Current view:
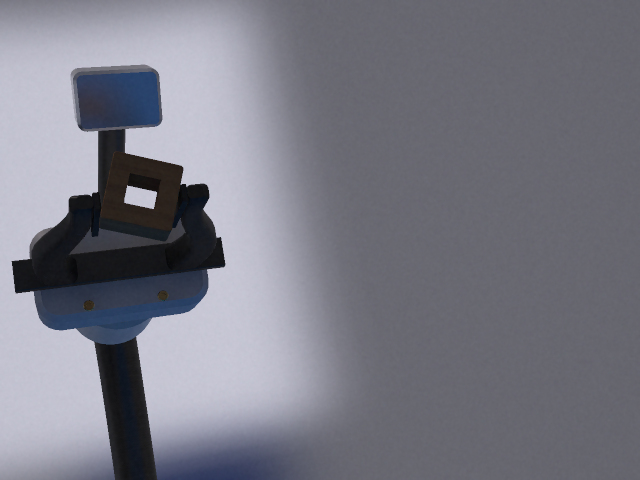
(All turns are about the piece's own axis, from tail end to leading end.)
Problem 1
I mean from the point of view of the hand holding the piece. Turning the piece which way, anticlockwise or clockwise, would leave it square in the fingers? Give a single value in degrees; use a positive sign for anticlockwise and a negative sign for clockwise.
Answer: -19
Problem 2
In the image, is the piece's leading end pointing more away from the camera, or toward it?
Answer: toward
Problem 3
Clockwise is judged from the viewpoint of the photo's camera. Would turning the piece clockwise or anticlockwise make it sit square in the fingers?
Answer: anticlockwise
